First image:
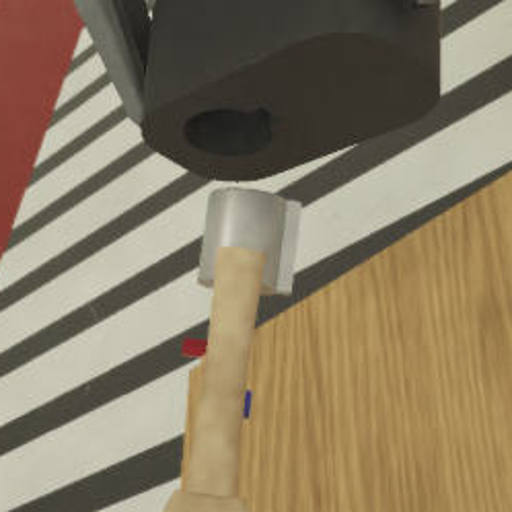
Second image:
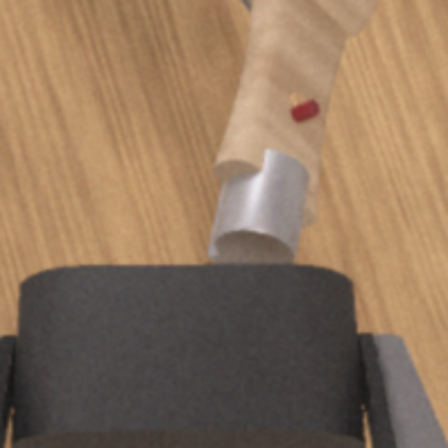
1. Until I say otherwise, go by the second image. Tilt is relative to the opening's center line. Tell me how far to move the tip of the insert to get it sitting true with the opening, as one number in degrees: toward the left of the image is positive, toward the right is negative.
-12°
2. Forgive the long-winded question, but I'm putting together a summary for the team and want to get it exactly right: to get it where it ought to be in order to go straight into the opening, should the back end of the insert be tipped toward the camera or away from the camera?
Toward
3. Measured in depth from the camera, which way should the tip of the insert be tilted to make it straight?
Away from the camera
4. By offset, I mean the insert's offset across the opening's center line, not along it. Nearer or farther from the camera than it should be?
farther
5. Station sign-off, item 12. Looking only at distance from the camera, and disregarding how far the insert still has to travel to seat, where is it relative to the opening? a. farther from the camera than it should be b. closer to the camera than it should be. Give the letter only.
a
